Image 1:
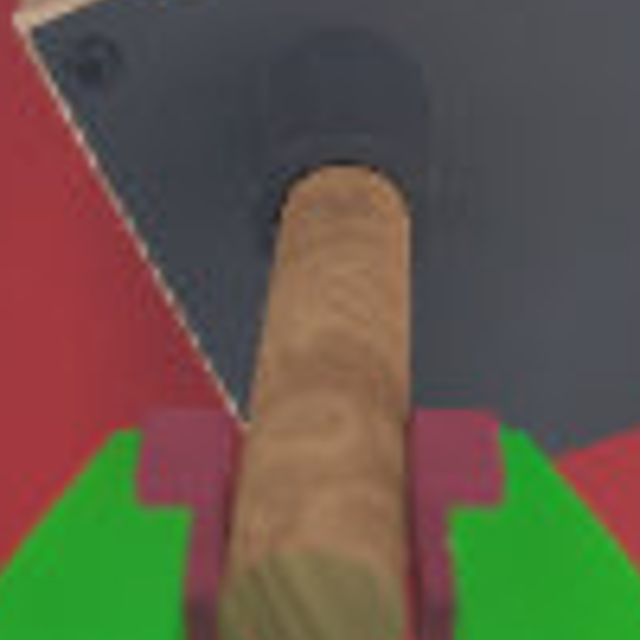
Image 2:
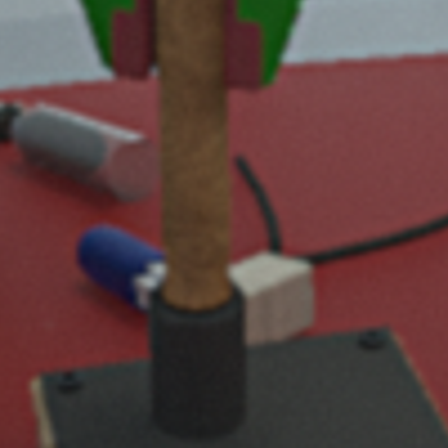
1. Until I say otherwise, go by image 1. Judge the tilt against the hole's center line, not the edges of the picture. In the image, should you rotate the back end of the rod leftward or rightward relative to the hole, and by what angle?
Rightward, 2°

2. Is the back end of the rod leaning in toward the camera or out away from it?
toward
